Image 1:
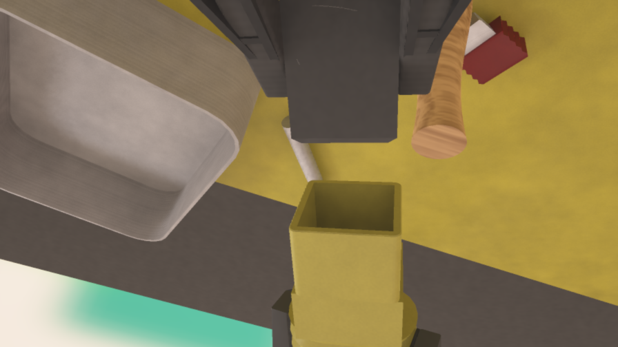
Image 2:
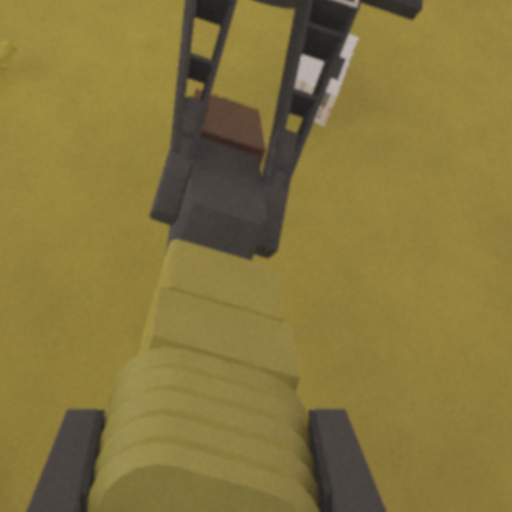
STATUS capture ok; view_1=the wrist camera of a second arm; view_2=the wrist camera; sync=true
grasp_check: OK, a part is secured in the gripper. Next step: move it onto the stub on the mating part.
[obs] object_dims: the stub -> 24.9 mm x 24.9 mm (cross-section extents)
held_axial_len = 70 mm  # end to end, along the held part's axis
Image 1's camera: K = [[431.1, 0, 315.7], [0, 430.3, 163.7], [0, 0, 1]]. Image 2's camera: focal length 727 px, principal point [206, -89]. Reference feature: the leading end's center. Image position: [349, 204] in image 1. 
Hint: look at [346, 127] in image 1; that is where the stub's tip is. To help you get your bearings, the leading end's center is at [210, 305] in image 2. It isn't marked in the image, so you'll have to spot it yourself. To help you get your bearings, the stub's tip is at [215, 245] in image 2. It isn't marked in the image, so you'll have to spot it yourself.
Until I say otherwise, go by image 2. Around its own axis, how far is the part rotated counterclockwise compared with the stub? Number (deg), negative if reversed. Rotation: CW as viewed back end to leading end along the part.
+3
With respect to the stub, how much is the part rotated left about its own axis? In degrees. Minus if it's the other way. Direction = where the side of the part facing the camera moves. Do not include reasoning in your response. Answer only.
+3
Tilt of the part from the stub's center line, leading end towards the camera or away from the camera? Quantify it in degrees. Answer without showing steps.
0°
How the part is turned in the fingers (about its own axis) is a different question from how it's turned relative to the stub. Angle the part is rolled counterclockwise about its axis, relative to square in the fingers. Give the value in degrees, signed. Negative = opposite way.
-16
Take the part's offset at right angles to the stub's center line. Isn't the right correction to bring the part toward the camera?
Yes
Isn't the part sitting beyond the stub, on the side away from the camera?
Yes
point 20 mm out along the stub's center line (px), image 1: [348, 194]
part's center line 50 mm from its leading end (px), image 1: [352, 329]
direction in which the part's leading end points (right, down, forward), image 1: [-0.06, -0.90, -0.42]
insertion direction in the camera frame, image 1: [-0.06, -0.90, -0.42]
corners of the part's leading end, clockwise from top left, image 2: [171, 236], [280, 268], [248, 373], [140, 342]
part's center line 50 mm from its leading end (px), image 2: [207, 453]
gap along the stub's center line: 25.4 mm
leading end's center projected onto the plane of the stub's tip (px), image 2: [211, 256]
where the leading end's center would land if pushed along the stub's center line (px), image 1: [347, 123]
